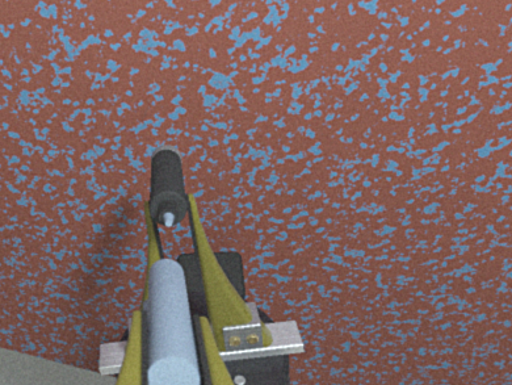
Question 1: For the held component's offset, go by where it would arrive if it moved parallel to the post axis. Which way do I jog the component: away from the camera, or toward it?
toward

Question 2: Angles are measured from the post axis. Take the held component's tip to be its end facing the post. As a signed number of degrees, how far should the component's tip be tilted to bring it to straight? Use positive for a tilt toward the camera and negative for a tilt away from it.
+7.8°

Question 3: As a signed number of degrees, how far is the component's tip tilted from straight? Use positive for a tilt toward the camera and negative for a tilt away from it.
-7.8°

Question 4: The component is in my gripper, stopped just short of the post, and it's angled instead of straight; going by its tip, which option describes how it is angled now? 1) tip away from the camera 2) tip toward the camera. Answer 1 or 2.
1

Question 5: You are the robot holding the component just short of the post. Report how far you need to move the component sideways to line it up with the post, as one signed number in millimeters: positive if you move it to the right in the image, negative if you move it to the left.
+1.4 mm

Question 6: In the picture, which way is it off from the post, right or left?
left
